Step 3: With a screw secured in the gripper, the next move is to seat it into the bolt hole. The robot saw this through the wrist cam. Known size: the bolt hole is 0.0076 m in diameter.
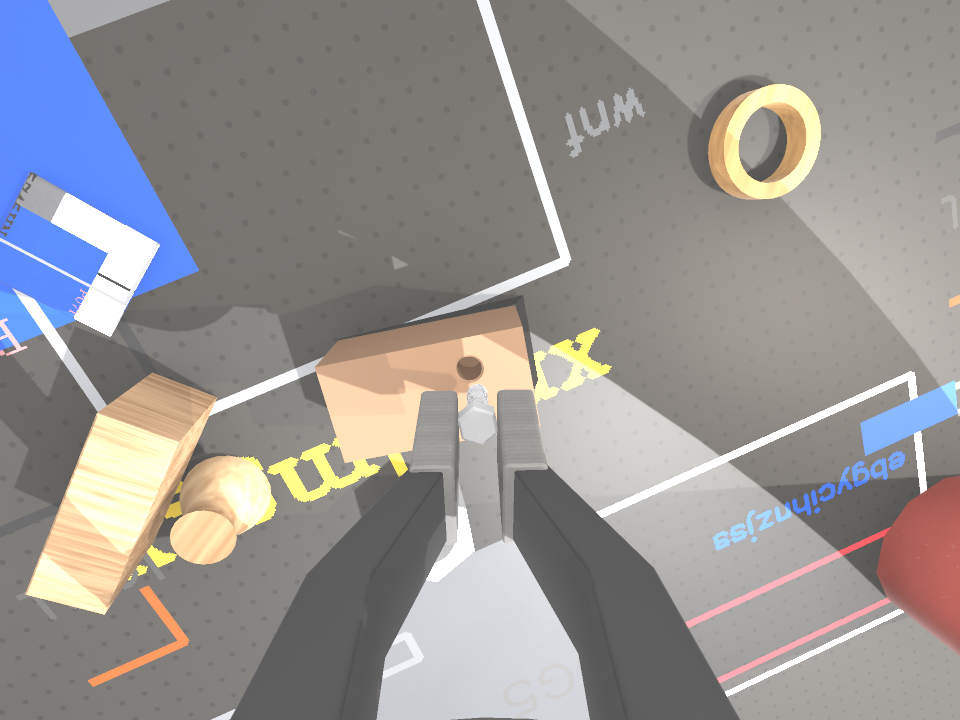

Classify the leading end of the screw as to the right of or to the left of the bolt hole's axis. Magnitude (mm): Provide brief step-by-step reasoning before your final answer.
Tip at [477, 393], bolt hole at [469, 369]
Gap along the axis ≈ 5.8 mm
Pushed straight in, it lands at [477, 385]
Its miss has a component of 8.2 px right
Scale that way ≈ 3.36 px/mm
Offset = 8.2 / 3.36 = 2.4 mm
=> Right, 2.4 mm

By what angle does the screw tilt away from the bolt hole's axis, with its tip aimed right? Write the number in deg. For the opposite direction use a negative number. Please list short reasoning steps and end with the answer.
Tip at [477, 393]
20 mm back along its center line: [477, 422]
If it were straight, that would be at [477, 422]
The difference has a component of 0.0 px left
At about 3.94 px/mm, that's 0.0 / 3.94 = 0.0 mm
Its rear end leans asin(0.0 / 20) = 0° that way
=> 0

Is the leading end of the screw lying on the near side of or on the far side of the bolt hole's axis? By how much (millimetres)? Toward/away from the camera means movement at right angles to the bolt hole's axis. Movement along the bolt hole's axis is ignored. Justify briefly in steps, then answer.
Tip at [477, 393], bolt hole at [469, 369]
Gap along the axis ≈ 5.8 mm
Pushed straight in, it lands at [477, 385]
Its miss has a component of 16.8 px to the far side
Scale that way ≈ 3.15 px/mm
Offset = 16.8 / 3.15 = 5.3 mm
=> Far side, 5.3 mm
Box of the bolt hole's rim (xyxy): [456, 357, 481, 380]
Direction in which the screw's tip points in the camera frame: [-0.01, -0.31, 0.95]
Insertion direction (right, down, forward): [-0.01, -0.31, 0.95]
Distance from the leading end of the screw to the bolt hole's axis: 5.9 mm
